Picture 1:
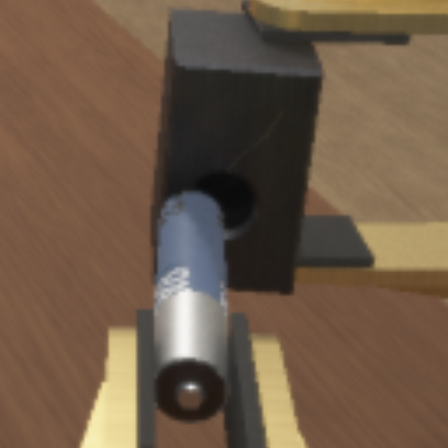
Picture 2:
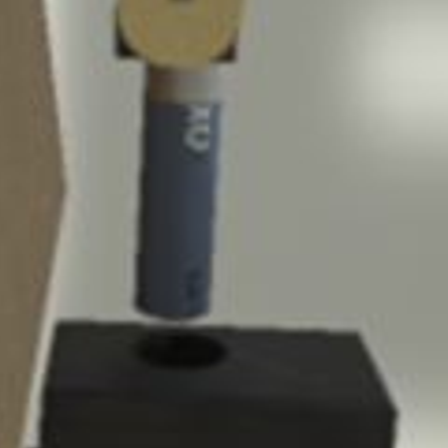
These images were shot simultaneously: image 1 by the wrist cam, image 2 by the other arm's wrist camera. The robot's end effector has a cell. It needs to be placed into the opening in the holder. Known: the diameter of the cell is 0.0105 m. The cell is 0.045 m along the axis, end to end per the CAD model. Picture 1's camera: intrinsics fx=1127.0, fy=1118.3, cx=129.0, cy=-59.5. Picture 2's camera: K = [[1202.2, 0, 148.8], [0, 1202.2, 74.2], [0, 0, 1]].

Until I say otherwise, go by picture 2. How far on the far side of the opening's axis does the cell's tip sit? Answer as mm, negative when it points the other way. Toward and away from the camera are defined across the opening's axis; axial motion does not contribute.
5.2
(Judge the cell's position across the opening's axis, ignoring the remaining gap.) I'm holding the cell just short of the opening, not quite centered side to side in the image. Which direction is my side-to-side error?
Leftward.
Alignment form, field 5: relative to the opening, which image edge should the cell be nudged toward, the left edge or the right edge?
Right edge
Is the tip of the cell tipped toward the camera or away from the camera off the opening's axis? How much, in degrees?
Toward, 3°
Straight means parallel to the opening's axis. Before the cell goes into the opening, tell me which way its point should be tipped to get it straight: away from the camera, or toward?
Away
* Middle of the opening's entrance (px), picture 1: (221, 205)
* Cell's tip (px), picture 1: (191, 219)
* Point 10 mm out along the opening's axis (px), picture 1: (226, 236)
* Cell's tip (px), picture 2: (171, 310)
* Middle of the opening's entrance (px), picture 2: (179, 349)
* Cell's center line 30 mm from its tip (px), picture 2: (182, 89)
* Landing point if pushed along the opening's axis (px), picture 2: (170, 334)
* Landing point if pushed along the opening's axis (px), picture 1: (190, 208)
